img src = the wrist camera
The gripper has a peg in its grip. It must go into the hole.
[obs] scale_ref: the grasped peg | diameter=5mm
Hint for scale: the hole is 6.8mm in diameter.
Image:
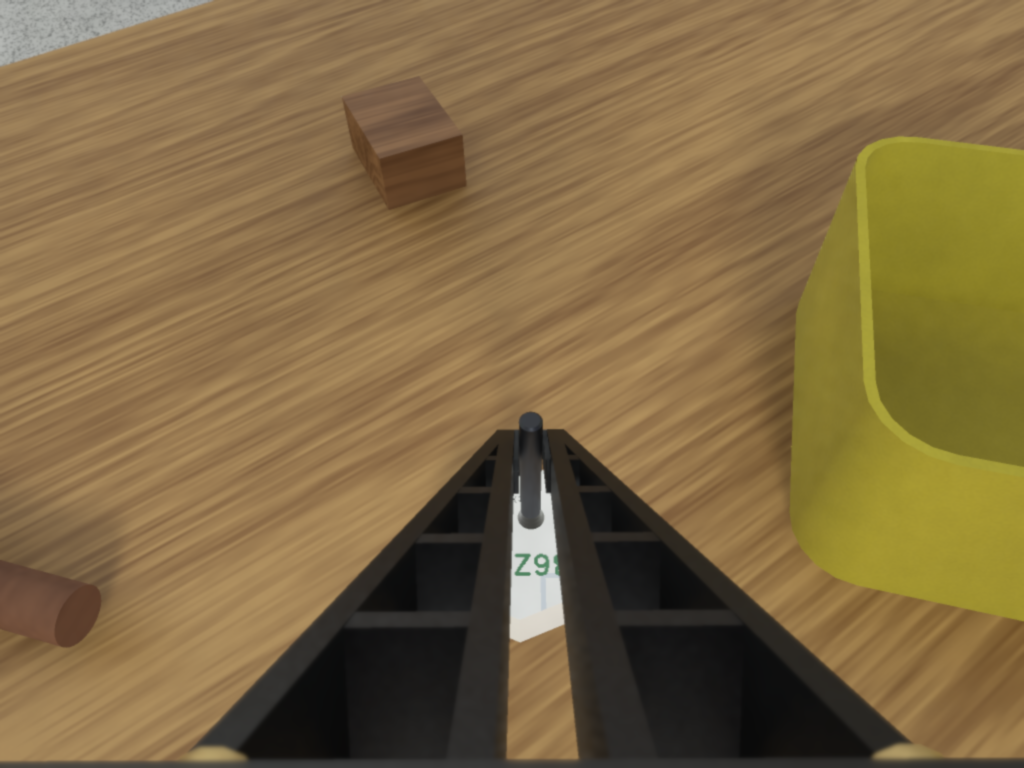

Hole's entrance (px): (531, 517)
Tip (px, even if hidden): (530, 510)
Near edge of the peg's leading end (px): (530, 517)
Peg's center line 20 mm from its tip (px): (530, 468)
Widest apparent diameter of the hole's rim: 27 px
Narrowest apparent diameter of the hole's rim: 24 px
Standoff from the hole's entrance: 4.8 mm
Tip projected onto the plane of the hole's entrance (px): (530, 519)

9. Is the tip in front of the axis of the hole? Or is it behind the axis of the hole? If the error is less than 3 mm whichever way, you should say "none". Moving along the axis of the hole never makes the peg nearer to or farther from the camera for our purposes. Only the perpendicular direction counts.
none

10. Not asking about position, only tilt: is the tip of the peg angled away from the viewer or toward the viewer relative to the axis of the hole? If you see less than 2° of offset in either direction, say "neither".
neither

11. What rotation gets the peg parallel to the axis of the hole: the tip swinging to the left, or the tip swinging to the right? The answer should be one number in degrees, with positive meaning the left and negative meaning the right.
0
